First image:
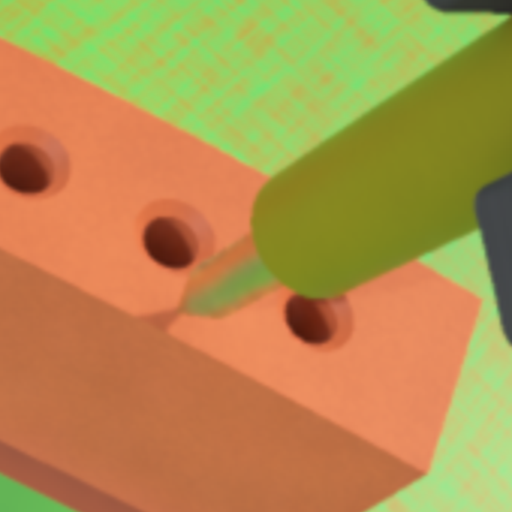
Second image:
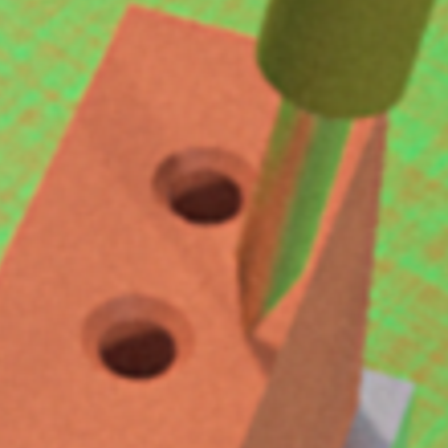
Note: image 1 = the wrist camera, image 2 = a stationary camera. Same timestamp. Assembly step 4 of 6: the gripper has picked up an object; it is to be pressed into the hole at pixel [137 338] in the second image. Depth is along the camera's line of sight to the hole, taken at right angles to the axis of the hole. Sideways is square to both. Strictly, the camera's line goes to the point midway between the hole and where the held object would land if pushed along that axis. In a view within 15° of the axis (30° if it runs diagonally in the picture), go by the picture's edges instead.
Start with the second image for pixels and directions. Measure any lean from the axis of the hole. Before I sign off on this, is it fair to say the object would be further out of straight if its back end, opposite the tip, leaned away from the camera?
Yes

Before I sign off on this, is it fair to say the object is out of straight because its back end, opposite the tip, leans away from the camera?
Yes

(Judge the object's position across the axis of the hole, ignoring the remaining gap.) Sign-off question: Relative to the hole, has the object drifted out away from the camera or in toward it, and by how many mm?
Out away from the camera, 1.0 mm

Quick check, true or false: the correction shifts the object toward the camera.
True

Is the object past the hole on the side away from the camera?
Yes

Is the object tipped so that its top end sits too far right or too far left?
right

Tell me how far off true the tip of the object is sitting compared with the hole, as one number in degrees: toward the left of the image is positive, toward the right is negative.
9°

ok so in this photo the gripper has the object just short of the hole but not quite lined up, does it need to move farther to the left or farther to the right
farther to the left

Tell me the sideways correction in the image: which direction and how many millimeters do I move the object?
Left, 7.6 mm

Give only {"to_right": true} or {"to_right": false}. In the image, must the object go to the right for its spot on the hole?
{"to_right": false}
